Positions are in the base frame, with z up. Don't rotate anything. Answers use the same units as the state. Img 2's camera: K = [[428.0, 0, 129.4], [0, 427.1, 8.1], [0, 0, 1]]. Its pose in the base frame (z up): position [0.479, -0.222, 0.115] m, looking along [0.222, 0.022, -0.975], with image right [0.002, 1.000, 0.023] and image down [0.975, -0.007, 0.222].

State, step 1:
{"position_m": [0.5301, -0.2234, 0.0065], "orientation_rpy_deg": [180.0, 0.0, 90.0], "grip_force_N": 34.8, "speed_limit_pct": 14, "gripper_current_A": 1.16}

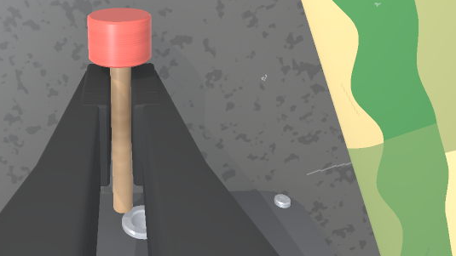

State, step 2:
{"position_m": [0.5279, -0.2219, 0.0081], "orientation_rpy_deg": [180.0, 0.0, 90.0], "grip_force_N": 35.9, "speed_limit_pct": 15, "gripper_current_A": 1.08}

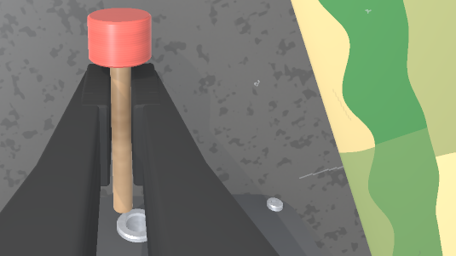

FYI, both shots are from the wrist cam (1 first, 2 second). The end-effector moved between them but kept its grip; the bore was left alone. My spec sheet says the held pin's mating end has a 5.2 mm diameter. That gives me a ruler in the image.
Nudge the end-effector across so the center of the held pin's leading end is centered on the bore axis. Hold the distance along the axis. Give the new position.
[0.5279, -0.2180, 0.0078]

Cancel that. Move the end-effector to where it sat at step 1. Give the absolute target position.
[0.5301, -0.2234, 0.0065]

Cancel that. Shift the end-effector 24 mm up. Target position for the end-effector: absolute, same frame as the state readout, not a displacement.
[0.5279, -0.2219, 0.0321]
